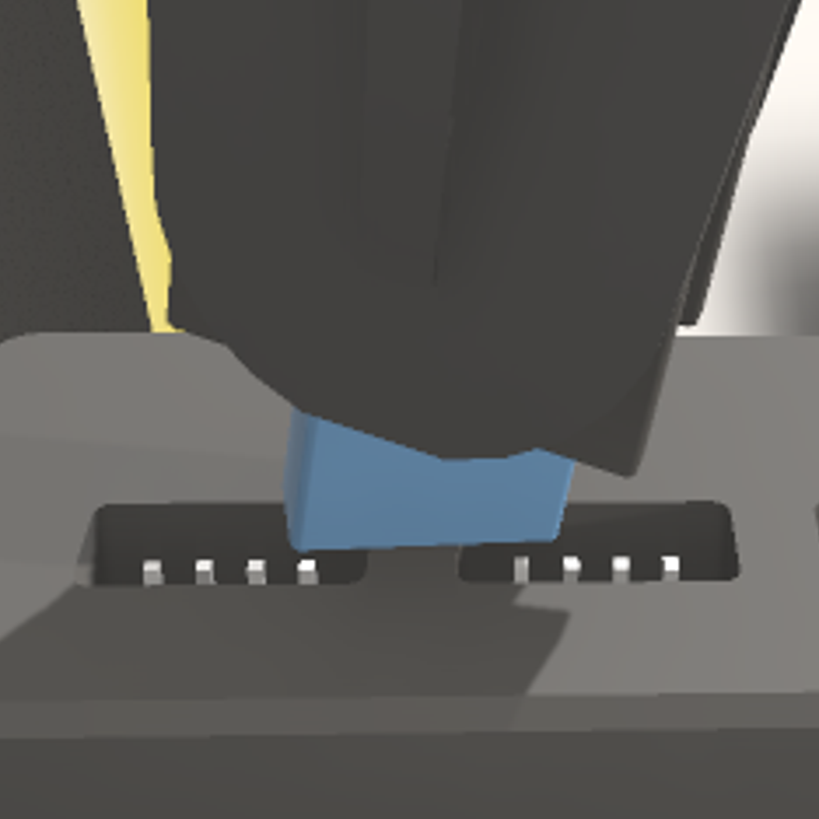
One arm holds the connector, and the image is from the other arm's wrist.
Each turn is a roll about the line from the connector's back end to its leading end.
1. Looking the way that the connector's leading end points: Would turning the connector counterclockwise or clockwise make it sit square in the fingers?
Clockwise
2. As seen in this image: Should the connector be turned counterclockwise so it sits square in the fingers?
No
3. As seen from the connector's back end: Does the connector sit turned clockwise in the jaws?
No
